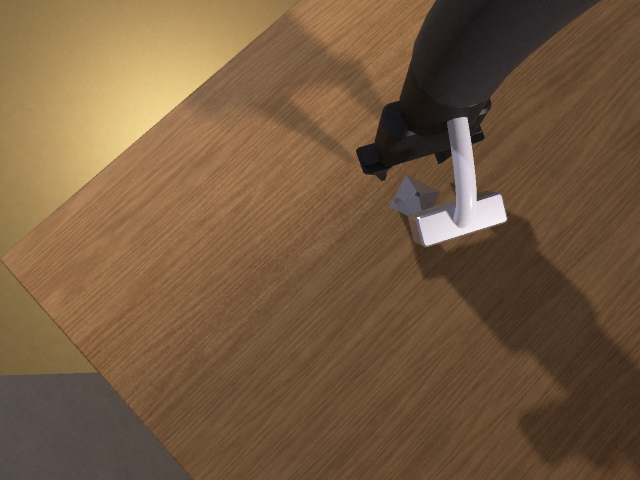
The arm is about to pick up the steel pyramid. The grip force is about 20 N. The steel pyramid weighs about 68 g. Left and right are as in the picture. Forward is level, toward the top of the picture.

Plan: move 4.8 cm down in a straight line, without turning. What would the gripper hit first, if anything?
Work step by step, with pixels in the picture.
Path of the gripper's tip: (409, 167) to (402, 183)
Height above the table: 2.4 cm to -2.4 cm
After 2.5 cm, a finger hits the table at (433, 172).
Answer: The table
